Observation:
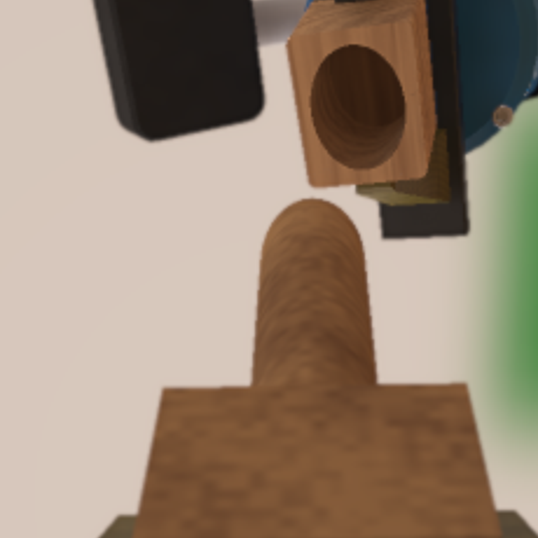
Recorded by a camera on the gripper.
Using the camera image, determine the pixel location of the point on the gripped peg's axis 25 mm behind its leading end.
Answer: (313, 348)
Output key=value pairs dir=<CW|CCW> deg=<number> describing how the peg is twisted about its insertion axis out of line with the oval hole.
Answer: dir=CW deg=8
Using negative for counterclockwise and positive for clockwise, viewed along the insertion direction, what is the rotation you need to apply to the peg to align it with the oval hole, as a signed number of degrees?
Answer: -8°
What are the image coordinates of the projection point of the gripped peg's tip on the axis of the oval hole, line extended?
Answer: (303, 251)
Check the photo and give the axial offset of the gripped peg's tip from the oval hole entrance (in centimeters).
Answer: 6.48
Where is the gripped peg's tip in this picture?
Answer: (312, 267)
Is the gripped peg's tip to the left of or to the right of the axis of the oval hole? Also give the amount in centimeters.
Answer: 0.22 cm right
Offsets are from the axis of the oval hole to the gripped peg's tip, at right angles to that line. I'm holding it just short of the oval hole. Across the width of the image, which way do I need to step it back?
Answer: To the left.
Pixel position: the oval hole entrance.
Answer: (357, 109)
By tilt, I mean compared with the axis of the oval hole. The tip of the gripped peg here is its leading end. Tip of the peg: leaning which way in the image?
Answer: Left
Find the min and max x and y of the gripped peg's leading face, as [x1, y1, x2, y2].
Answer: [260, 198, 365, 330]
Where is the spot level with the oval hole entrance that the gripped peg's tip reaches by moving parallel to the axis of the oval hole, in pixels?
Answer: (365, 122)
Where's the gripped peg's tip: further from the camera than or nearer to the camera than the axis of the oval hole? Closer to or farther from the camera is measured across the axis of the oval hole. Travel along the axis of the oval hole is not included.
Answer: further
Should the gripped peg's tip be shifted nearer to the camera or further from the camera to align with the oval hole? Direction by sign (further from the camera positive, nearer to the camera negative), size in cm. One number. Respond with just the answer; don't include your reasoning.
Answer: -0.18
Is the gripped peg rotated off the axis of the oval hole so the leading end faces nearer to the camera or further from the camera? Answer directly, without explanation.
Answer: further
